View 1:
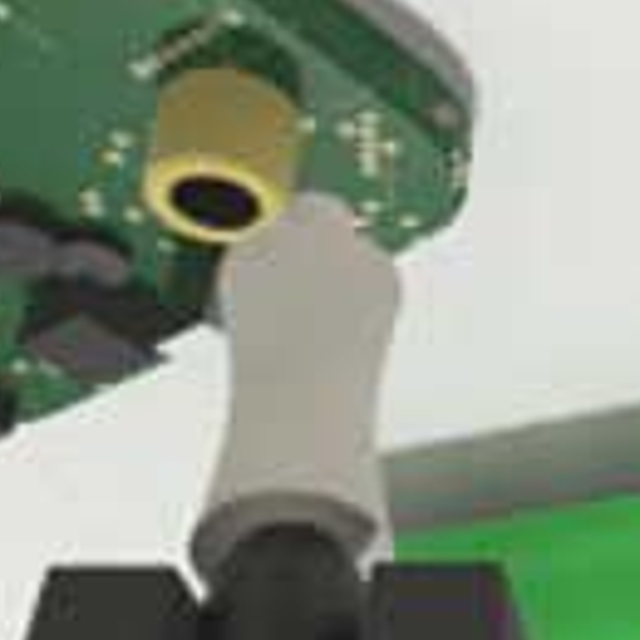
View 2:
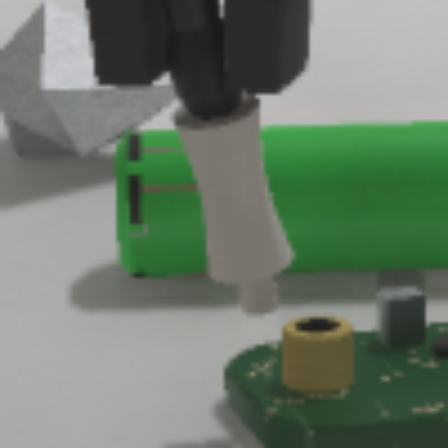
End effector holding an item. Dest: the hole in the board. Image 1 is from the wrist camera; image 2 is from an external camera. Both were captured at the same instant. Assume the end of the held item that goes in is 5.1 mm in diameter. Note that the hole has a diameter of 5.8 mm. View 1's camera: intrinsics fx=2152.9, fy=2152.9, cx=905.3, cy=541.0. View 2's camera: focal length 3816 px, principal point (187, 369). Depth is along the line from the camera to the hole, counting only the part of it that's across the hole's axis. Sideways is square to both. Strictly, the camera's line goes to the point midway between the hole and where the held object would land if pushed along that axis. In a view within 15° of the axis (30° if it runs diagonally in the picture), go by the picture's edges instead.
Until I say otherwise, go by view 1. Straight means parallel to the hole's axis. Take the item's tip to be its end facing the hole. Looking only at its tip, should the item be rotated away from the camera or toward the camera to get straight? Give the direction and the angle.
Toward the camera, 12.8°

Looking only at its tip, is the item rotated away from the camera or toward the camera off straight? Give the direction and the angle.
Away from the camera, 12.8°

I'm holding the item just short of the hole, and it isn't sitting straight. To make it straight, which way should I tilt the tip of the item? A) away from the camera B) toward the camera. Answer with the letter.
B

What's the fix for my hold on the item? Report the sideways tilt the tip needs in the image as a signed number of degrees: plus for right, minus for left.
2.7°

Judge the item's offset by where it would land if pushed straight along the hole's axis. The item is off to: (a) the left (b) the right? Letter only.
b

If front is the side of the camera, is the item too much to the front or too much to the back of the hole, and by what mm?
Too much to the front, 4 mm.

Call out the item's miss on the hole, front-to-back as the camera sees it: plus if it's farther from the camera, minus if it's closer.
-4 mm

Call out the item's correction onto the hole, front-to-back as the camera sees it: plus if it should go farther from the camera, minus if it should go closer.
+4 mm
